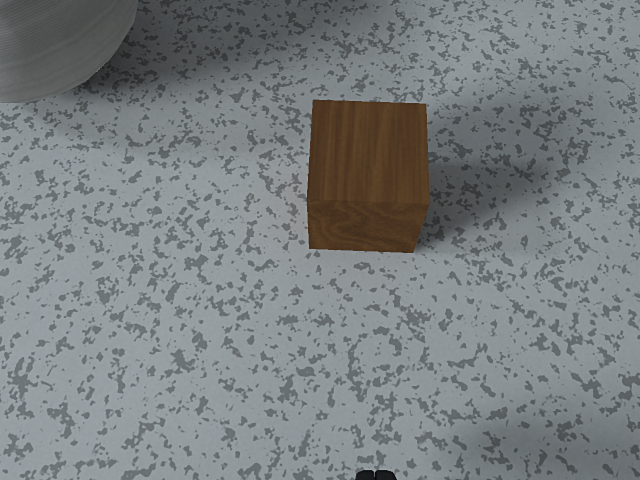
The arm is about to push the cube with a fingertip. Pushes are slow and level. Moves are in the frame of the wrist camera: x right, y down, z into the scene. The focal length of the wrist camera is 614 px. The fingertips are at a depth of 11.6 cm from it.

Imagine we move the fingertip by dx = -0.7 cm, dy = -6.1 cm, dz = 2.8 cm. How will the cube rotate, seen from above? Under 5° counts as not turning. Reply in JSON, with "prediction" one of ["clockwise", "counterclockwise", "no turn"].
{"prediction": "clockwise"}
